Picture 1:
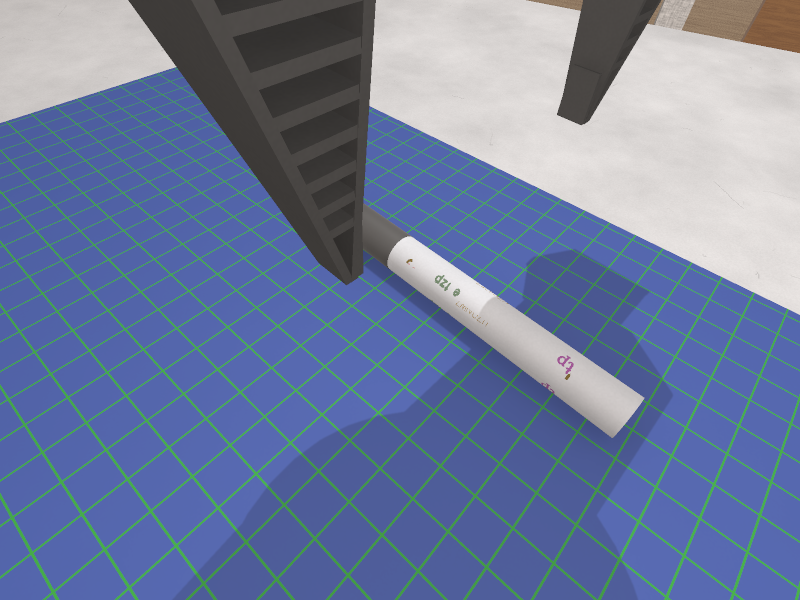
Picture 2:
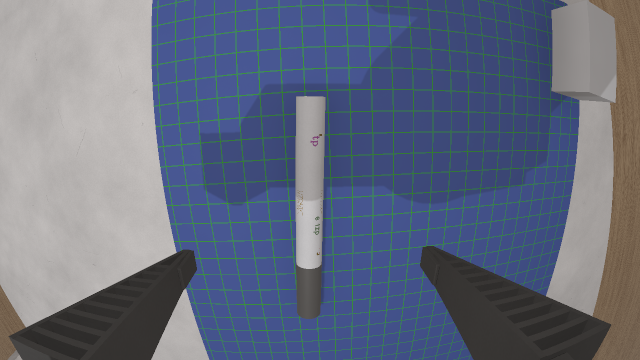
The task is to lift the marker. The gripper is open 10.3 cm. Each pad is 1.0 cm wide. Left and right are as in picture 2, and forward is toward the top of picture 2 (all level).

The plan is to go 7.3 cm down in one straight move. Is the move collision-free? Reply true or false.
false
